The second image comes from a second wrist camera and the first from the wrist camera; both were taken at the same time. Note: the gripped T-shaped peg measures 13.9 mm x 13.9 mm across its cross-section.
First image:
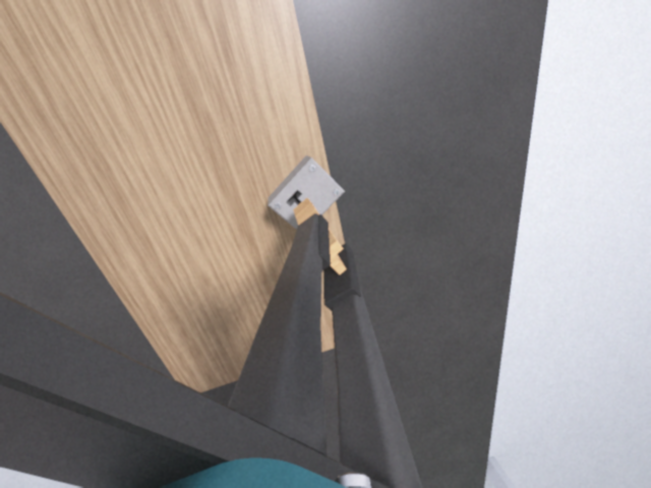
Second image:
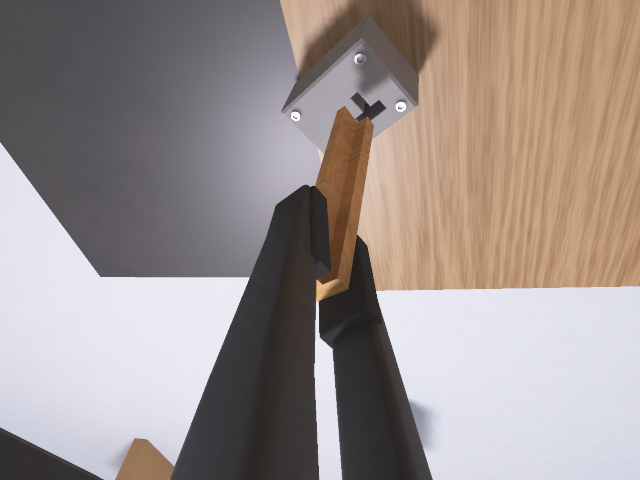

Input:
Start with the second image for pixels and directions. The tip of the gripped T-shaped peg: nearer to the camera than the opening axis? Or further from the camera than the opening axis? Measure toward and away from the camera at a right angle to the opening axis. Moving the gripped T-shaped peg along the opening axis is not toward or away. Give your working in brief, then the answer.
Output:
The second image: tip at (350, 121), opening at (364, 106)
The first image: tip at (306, 210), opening at (298, 202)
Let g be the gap along the axis, d the offset away from the second image's camera, and s the offset to the right in the second image
s ≈ -4.3 mm
In the second image it looks 6.8 mm out along the axis: 0.45 g + 0.89 d + 0.02 s = 6.8
In the first image it looks 8.0 mm out along the axis: 0.24 g - 0.84 d - 0.49 s = 8.0
Solving: g = 18.6 mm, d = -1.7 mm
Final answer: nearer

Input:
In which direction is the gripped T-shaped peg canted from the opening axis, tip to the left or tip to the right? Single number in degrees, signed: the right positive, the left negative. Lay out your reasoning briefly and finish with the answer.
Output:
Tip at (350, 121)
50 mm back along its center line: (333, 193)
If it were straight, that would be at (333, 193)
The difference has a component of 0.0 px to the left
At about 2.98 px/mm, that's 0.0 / 2.98 = 0.0 mm
Its back end leans asin(0.0 / 50) = 0° that way
Final answer: 0

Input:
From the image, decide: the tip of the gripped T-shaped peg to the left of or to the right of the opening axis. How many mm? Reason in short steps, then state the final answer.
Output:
Tip at (350, 121), opening at (364, 106)
Gap along the axis ≈ 18.7 mm
Pushed straight in, it lands at (355, 101)
Its miss has a component of 9.6 px to the left
Scale that way ≈ 2.22 px/mm
Offset = 9.6 / 2.22 = 4.3 mm
Final answer: 4.3 mm left

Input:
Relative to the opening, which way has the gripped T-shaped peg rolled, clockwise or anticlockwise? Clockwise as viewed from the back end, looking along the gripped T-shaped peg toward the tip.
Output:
clockwise
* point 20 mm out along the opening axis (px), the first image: (300, 208)
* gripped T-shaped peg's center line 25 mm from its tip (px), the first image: (311, 219)
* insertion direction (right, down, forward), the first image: [-0.20, -0.37, 0.91]
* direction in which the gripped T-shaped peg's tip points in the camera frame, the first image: [-0.20, -0.37, 0.91]
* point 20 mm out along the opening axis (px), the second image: (359, 128)
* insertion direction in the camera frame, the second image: [0.16, -0.67, 0.72]
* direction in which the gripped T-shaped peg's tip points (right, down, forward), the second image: [0.16, -0.67, 0.72]
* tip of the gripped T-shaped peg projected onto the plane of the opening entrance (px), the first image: (303, 204)
